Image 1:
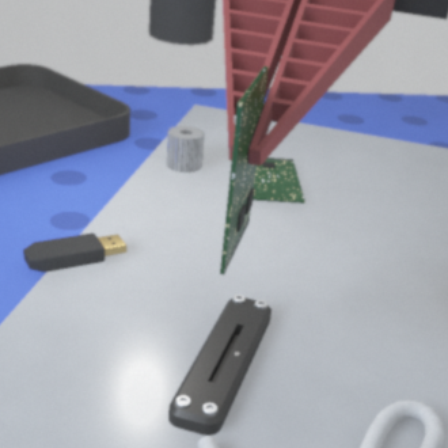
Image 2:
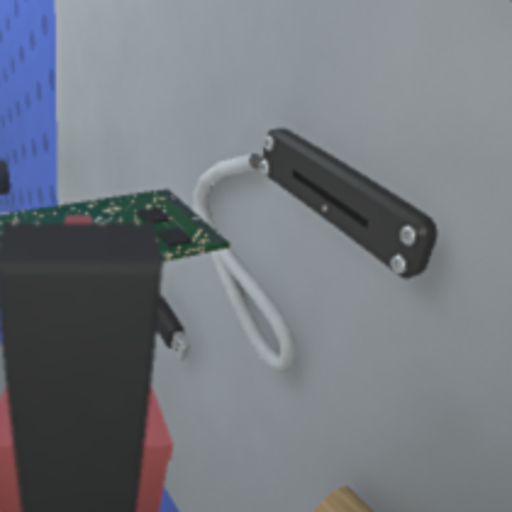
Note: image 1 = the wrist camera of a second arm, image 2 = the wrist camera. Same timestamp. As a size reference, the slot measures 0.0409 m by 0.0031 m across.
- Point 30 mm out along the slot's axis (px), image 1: (233, 290)
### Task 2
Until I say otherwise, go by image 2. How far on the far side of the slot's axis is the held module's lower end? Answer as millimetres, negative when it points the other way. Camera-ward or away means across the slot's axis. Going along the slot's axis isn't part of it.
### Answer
3
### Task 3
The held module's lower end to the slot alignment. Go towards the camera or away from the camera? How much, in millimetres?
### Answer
3 mm towards
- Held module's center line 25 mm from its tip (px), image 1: (242, 185)
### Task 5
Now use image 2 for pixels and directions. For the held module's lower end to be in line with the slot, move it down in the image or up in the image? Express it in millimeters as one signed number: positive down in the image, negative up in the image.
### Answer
2
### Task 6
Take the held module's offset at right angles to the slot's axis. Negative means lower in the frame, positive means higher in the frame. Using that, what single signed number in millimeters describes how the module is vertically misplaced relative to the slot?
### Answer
+2 mm
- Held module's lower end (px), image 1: (235, 247)
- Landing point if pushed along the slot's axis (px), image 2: (320, 191)
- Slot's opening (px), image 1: (226, 351)
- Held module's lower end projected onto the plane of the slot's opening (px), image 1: (223, 357)
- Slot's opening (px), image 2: (327, 196)
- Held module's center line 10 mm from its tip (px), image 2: (167, 220)
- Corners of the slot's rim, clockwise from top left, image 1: (237, 323), (244, 325), (214, 383), (207, 381)
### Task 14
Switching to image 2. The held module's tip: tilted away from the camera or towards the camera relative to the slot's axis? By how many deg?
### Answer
1° towards
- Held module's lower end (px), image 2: (196, 215)
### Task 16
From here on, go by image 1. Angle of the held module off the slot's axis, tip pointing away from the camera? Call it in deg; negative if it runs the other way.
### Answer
1
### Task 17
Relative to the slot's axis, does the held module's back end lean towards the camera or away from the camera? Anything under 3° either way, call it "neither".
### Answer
neither
